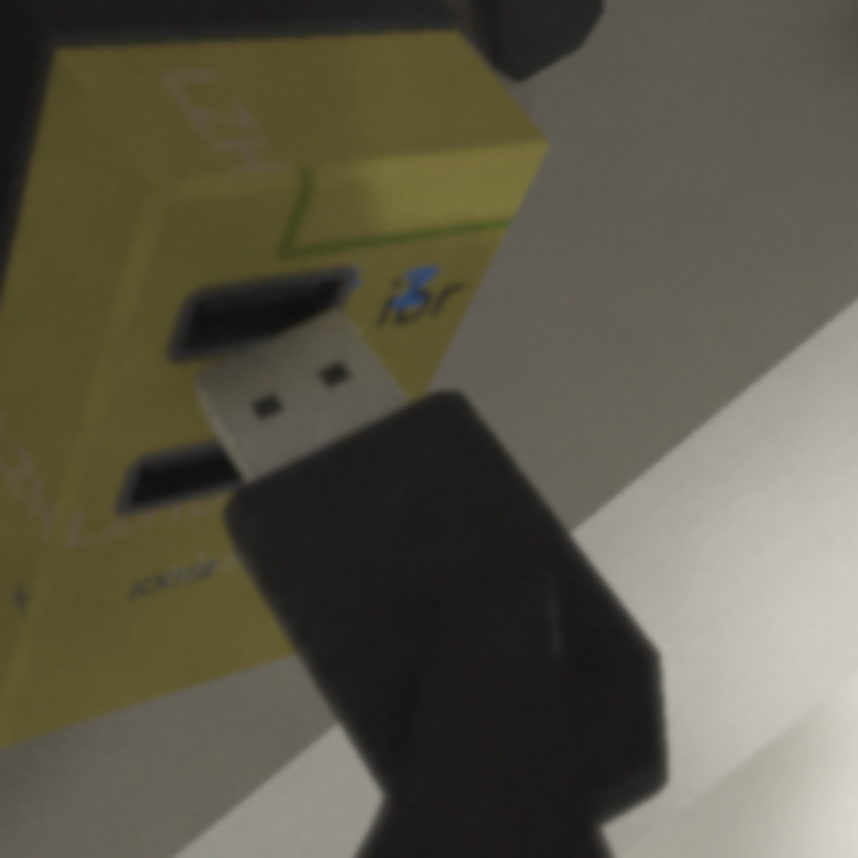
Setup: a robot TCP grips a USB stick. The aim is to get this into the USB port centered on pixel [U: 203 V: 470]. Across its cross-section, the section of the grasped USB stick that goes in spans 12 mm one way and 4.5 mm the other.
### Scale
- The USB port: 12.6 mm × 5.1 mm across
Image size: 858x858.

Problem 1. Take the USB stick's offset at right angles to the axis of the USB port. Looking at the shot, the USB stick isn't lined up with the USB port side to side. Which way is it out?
Right

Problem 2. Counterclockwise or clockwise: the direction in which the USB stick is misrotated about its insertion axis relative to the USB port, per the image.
counterclockwise

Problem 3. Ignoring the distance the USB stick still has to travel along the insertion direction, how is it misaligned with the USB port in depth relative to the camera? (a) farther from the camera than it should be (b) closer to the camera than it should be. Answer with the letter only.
b

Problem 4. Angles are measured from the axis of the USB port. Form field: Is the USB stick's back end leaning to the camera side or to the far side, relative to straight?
The back end leans 9° to the camera side.
